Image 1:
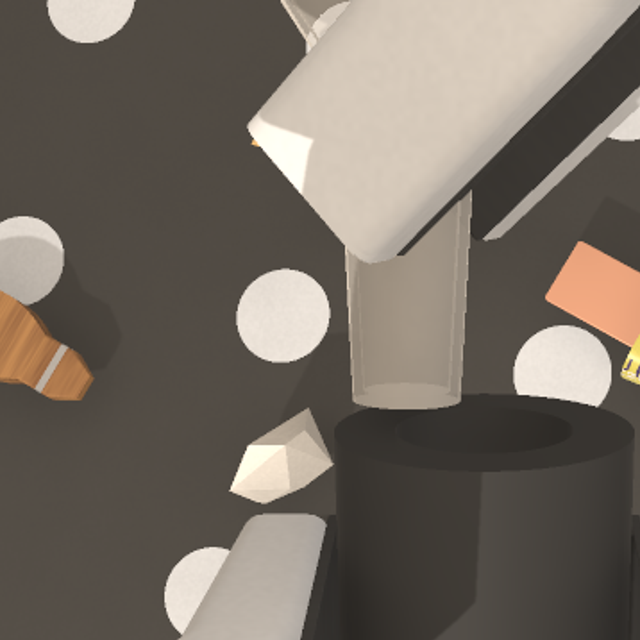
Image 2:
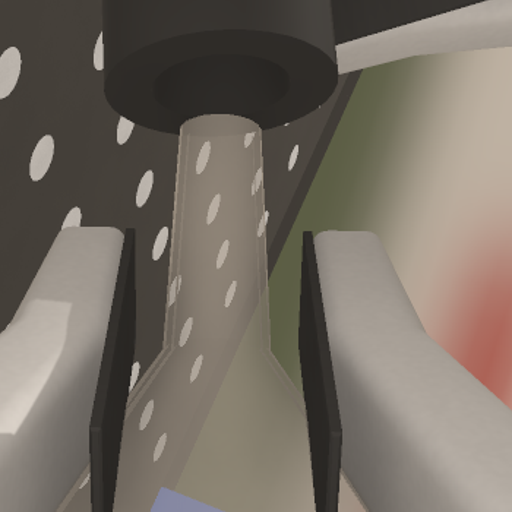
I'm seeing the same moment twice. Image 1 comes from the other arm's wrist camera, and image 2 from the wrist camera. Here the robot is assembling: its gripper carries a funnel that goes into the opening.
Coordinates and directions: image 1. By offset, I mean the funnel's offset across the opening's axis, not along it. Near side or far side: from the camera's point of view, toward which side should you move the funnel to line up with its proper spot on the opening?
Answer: Near side
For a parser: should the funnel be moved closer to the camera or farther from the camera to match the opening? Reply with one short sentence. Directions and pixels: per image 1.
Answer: It should be moved closer to the camera.
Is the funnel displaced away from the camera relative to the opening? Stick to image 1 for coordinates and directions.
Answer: Yes
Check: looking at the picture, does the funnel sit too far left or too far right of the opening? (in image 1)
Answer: Too far left
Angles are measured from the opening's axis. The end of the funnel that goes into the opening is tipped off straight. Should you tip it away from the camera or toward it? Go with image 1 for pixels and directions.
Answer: away
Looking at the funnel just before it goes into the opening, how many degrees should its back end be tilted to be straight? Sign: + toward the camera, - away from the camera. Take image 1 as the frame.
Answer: +4°
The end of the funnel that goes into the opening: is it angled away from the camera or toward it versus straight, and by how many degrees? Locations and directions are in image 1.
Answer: Toward the camera, 4°
